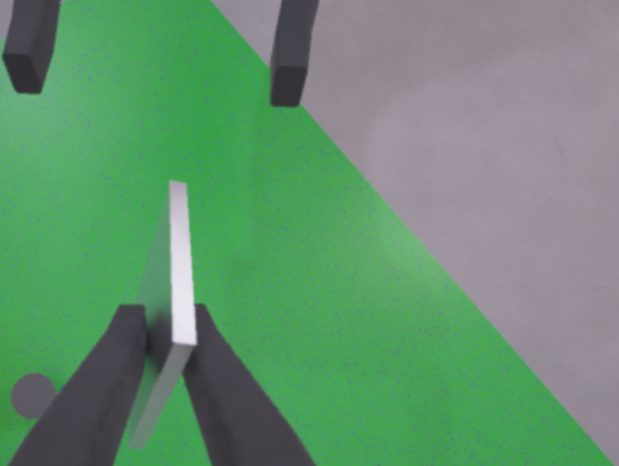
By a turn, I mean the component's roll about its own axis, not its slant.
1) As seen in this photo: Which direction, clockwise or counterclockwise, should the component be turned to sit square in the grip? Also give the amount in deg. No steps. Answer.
Counterclockwise, 13°

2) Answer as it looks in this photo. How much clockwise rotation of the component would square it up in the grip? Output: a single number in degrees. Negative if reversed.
-13

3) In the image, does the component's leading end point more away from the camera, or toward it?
Away

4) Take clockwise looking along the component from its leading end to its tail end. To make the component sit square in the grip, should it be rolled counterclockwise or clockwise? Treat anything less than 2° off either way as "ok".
Clockwise

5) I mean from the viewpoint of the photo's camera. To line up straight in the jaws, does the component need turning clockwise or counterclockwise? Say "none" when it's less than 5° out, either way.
Counterclockwise
